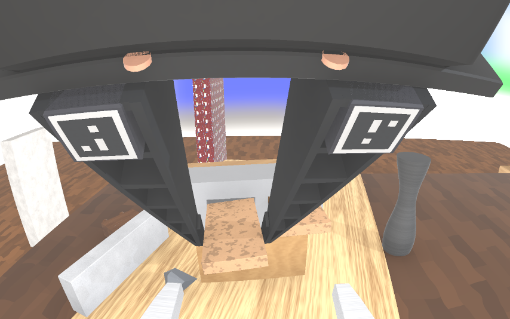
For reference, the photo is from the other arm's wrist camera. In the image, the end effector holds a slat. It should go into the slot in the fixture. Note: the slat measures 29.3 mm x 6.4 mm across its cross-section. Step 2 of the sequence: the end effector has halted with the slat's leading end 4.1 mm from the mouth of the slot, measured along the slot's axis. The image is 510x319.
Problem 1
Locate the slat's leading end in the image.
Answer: (231, 205)
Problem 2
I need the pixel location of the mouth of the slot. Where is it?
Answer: (230, 204)
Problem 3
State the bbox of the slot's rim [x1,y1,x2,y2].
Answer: [206, 197, 254, 211]
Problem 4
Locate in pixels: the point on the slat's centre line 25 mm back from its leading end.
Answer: (232, 224)
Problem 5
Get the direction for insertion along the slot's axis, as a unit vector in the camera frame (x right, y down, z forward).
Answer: [-0.10, -0.33, 0.94]
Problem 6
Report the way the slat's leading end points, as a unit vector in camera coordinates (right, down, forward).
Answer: [-0.10, -0.31, 0.94]
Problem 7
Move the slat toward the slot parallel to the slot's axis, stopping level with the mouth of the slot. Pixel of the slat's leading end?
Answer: (230, 202)
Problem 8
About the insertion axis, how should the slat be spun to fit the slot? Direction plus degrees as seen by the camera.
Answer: CW 5°
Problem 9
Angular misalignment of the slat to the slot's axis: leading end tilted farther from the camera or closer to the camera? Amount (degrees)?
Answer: 1° farther
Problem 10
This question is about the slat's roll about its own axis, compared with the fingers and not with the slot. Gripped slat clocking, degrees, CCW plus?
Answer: +6°
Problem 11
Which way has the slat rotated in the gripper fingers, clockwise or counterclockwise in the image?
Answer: Counterclockwise
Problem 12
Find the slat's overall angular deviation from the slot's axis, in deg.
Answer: 1
